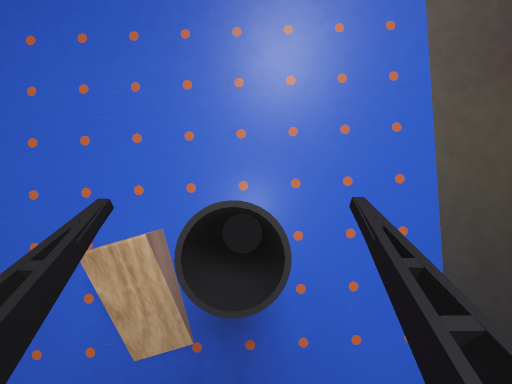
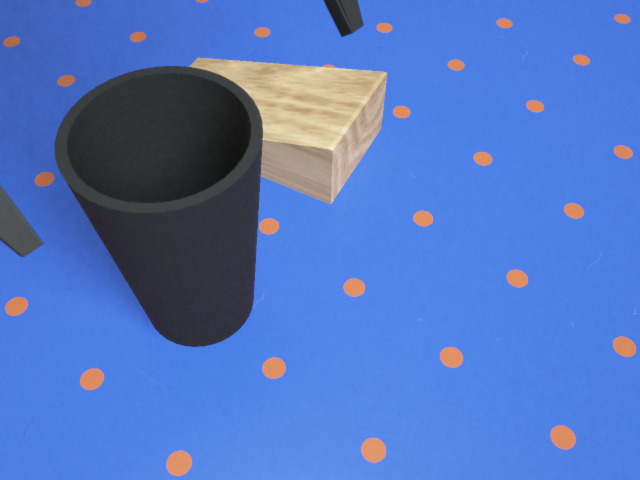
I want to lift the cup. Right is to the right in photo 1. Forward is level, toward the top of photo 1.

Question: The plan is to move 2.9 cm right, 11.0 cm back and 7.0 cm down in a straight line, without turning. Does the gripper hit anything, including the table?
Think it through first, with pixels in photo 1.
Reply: Path of the gripper's tip: (231, 202) to (282, 356)
Height above the table: 11.7 cm to 4.7 cm
Nothing is in the way.
Answer: No
